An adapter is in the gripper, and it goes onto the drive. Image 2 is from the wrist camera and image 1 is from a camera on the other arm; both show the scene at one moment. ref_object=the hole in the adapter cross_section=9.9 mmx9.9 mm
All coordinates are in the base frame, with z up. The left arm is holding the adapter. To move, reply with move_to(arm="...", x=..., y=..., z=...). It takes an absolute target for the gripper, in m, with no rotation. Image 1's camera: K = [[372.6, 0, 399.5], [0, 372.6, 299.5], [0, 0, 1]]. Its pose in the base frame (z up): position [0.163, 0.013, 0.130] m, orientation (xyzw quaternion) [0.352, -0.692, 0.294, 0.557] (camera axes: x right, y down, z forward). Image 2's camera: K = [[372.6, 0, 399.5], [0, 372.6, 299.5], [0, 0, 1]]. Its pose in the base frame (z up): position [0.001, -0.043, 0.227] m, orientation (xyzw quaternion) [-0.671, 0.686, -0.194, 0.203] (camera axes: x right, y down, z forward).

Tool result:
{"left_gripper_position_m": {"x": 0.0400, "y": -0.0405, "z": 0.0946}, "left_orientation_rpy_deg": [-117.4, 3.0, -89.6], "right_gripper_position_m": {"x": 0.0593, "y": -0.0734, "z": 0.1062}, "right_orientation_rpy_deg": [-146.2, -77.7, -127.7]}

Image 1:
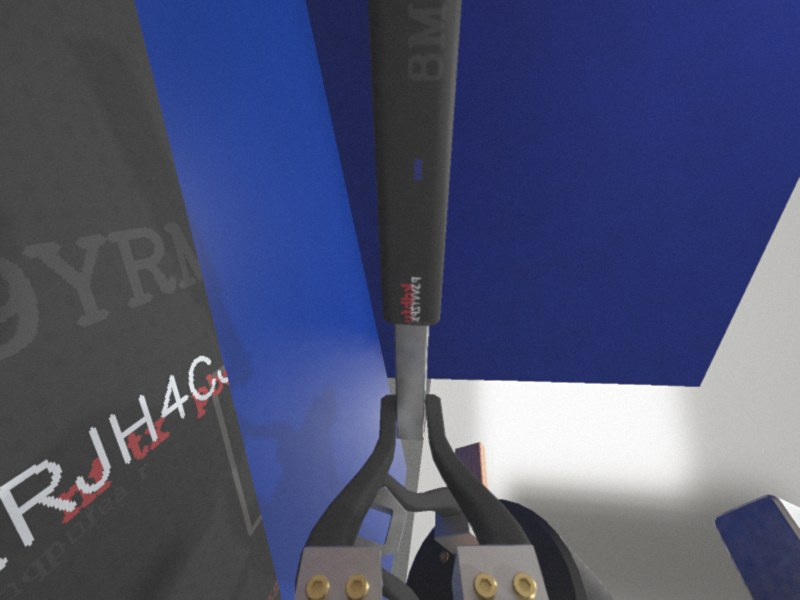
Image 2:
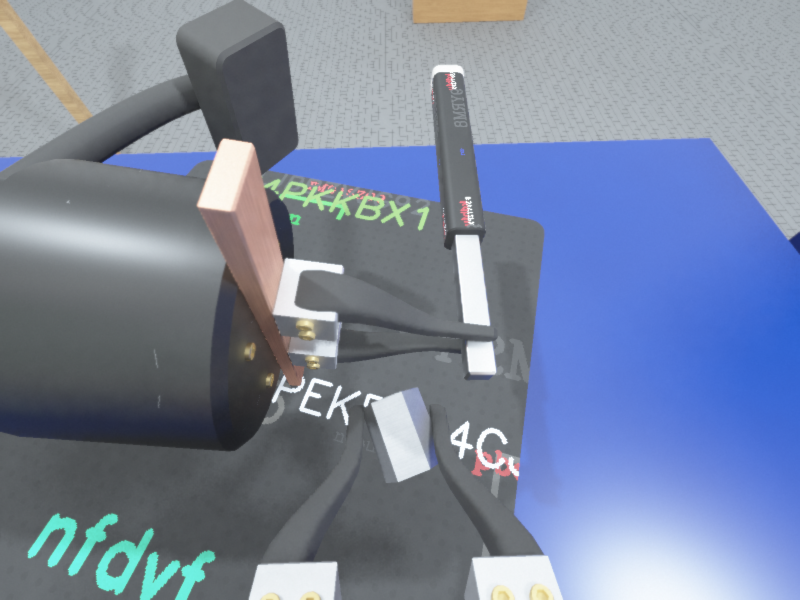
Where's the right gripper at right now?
{"x": 0.0593, "y": -0.0734, "z": 0.1062}
